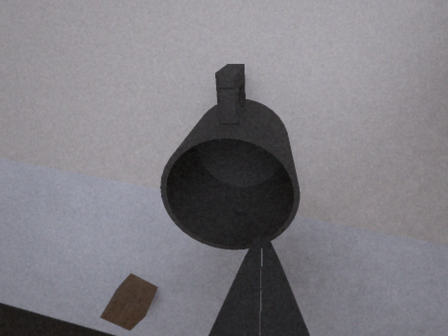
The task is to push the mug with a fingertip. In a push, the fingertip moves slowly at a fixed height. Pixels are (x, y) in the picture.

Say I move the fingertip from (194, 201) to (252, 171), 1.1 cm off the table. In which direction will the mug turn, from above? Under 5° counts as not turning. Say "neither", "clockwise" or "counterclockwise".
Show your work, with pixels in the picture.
In the picture, it goes mostly right.
The center of mass is at (237, 156). Projected to the push's height, it's at (240, 145).
The push's line passes below the center of mass.
Pushing right, below the center of mass, turns it counterclockwise.
Answer: counterclockwise
